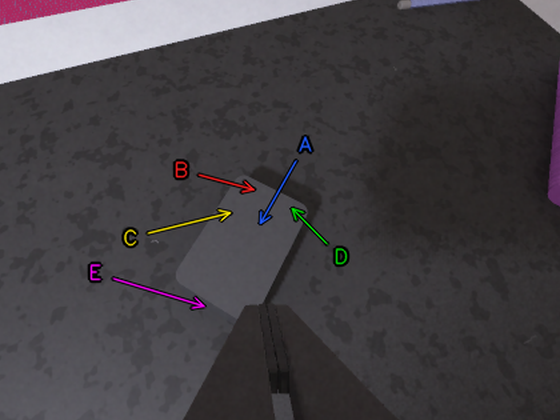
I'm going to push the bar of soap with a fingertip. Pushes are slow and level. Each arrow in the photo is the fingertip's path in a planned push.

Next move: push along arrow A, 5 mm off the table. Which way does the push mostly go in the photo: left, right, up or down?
down

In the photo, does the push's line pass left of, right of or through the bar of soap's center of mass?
Through it

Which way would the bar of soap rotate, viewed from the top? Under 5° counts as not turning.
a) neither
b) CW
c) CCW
a
